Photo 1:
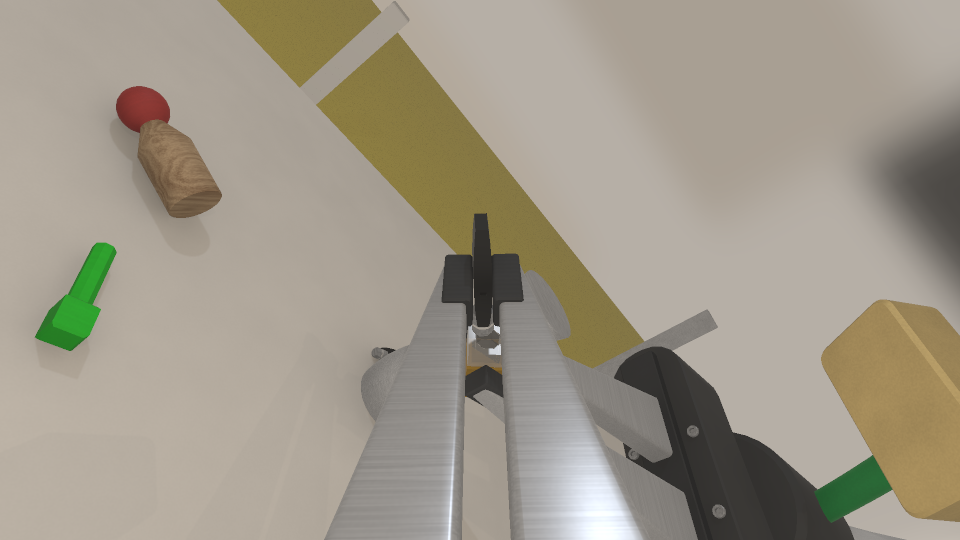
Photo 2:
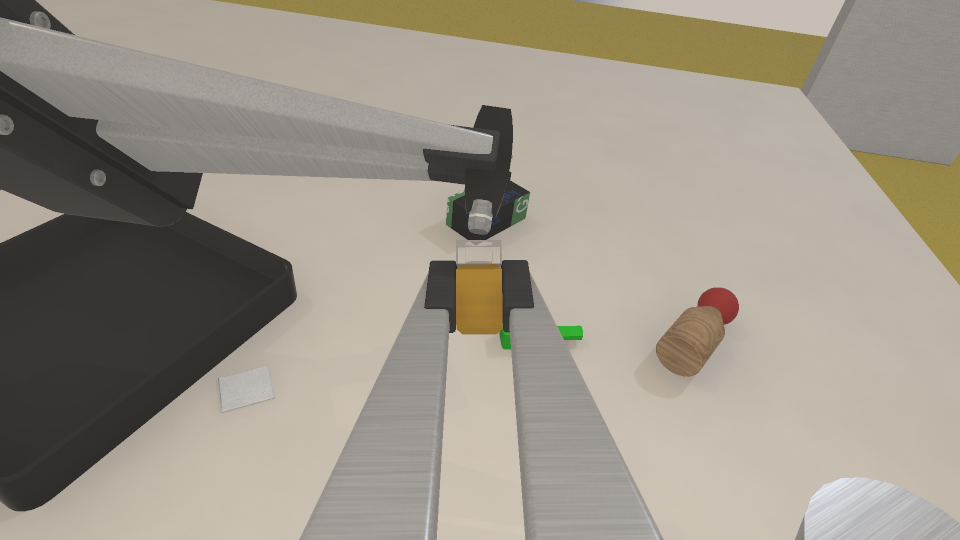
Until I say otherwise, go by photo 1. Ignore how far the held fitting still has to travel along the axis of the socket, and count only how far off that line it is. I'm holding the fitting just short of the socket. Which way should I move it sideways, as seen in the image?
Right.
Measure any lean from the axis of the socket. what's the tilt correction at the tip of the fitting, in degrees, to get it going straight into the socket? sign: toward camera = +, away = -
-7°
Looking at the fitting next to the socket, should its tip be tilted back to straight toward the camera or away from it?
Its tip should be tilted back away from the camera.
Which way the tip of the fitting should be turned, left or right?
It should be turned to the left.
